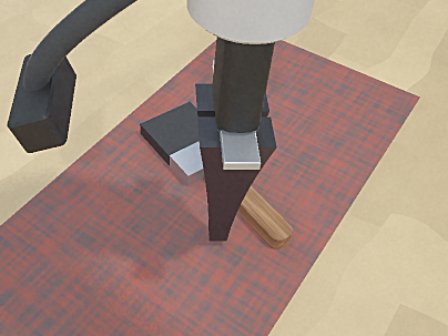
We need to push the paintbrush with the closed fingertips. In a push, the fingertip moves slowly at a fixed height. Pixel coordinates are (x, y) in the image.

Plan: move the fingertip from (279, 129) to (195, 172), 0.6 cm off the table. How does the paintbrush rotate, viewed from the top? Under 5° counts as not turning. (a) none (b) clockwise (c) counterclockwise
b
